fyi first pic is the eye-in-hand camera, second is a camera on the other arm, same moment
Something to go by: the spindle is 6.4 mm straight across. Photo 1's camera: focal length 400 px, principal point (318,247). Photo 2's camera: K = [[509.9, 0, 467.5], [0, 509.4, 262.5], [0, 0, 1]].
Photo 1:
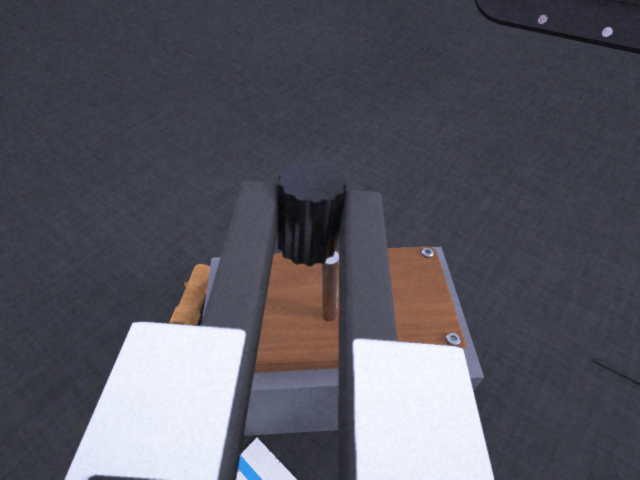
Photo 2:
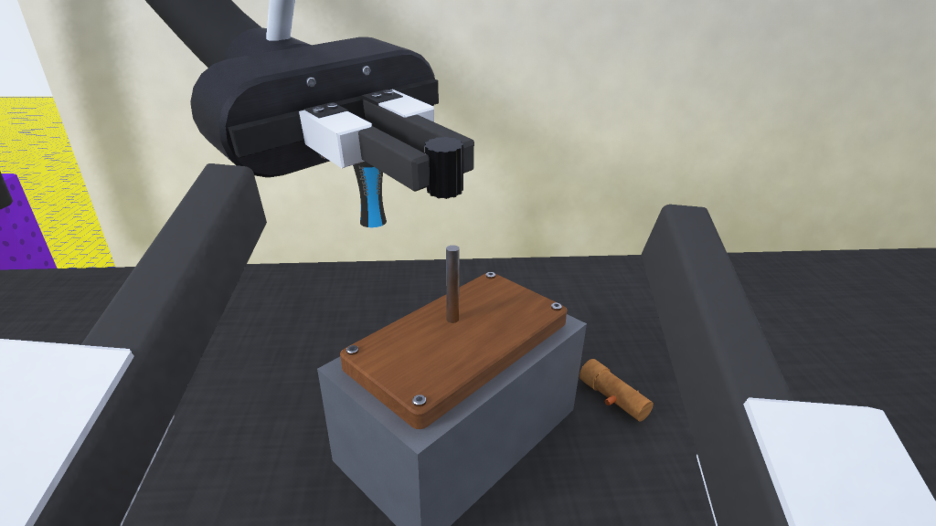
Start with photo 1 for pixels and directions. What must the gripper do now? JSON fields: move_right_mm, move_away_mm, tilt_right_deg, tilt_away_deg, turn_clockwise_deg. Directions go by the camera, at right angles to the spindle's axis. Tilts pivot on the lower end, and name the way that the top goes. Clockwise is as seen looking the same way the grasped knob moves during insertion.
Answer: {"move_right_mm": 7.5, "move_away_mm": 13.7, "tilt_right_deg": -5, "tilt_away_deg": -5, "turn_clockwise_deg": 0}
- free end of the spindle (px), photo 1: (330,256)
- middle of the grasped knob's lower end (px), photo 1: (307,244)
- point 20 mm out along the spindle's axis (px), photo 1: (330,218)
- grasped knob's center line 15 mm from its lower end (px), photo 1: (310,204)
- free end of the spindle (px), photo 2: (452,248)
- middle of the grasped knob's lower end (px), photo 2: (444,190)
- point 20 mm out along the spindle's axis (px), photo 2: (452,209)
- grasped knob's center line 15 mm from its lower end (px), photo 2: (444,161)
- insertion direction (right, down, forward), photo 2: [-0.01, 0.87, 0.49]
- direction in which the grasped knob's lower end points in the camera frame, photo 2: [0.00, 0.81, 0.59]
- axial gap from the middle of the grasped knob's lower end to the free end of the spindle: 23.5 mm
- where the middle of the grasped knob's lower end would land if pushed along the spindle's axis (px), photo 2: (445,234)
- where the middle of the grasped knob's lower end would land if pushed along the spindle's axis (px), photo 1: (309,288)
